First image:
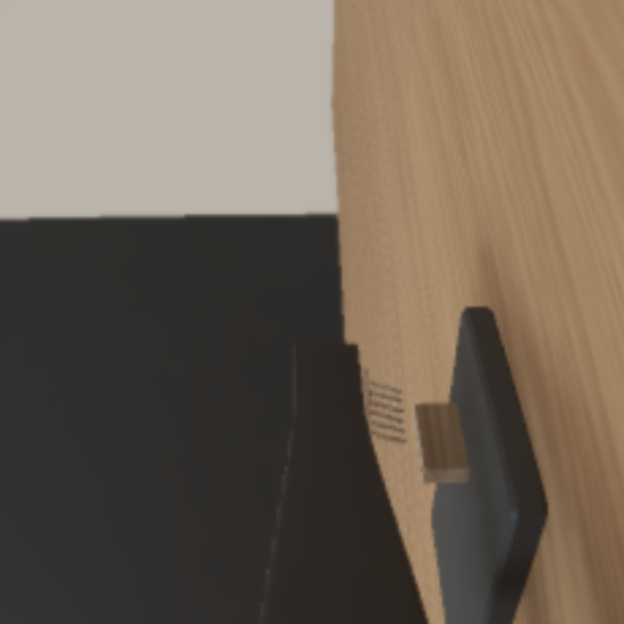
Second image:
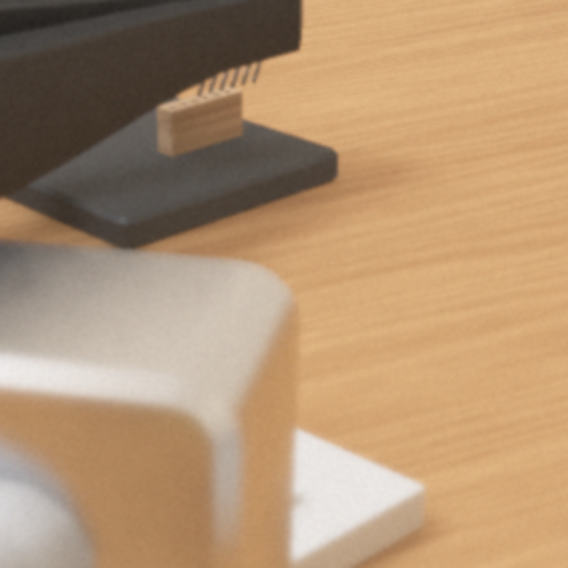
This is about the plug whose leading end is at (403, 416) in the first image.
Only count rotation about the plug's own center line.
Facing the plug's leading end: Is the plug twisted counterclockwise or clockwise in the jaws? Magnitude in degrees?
0 deg
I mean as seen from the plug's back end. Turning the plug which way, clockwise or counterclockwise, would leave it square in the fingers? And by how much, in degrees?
0 deg
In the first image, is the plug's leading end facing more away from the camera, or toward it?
away
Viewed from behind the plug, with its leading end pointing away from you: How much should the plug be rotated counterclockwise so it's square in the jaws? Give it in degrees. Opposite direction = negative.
0
